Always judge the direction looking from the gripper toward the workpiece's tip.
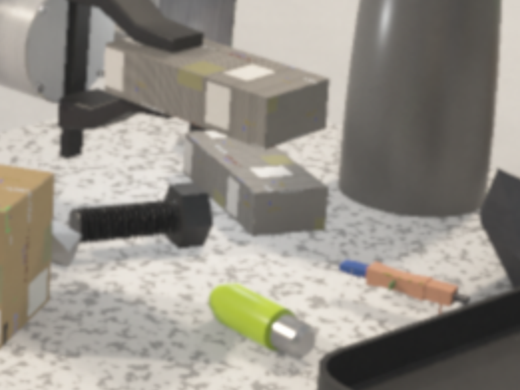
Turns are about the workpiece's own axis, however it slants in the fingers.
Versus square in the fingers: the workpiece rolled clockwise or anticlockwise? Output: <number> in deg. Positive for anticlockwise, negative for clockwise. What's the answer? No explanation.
-3
